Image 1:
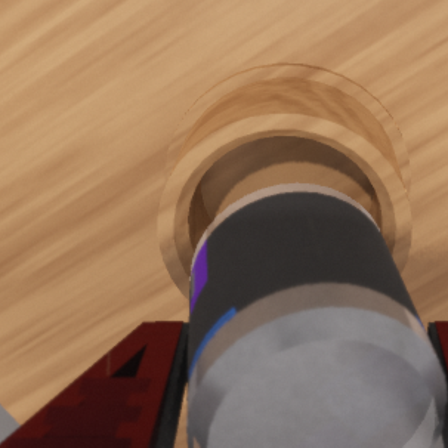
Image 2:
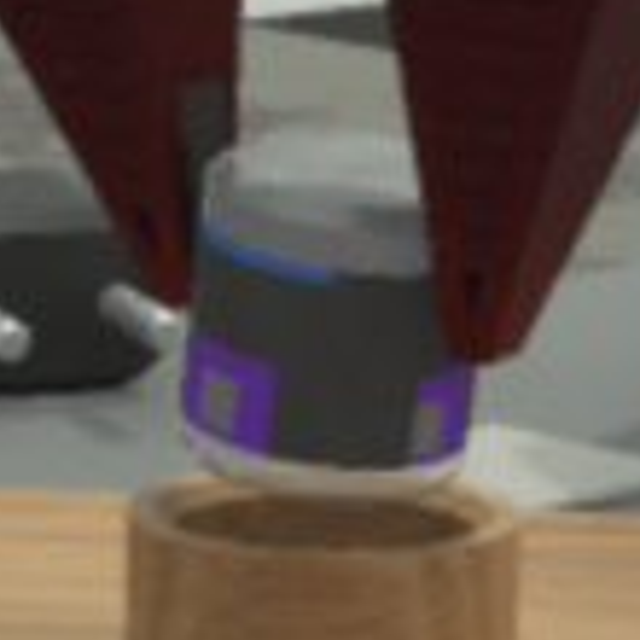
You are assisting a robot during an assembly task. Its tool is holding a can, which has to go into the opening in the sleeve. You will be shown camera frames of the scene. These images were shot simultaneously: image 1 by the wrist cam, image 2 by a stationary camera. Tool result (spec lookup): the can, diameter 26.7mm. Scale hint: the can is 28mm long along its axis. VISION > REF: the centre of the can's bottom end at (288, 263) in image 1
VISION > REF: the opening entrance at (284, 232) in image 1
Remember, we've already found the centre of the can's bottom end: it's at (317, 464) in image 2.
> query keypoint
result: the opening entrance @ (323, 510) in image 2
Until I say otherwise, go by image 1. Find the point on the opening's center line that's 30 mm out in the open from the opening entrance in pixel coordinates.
(274, 394)
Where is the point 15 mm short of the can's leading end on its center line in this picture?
(304, 340)
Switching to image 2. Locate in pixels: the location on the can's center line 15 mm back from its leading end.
(338, 309)
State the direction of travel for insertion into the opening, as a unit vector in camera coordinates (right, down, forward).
[-0.02, 0.96, 0.29]
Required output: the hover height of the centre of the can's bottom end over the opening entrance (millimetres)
4.8
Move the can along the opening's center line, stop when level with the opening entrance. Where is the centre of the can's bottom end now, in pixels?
(316, 514)
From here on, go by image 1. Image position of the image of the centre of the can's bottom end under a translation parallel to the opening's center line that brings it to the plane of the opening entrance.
(289, 243)
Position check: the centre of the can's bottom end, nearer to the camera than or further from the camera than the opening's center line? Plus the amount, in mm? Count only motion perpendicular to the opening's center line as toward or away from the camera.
1.8 mm further
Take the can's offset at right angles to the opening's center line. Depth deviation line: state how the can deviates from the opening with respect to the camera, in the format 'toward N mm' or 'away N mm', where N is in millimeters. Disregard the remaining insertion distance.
away 1.8 mm
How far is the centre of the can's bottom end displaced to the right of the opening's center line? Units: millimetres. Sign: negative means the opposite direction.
0.8
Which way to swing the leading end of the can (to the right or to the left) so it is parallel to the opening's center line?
Right
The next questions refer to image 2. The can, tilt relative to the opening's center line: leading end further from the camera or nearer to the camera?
Further
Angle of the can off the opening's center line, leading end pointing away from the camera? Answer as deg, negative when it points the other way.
6
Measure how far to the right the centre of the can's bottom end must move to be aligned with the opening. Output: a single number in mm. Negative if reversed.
0.6
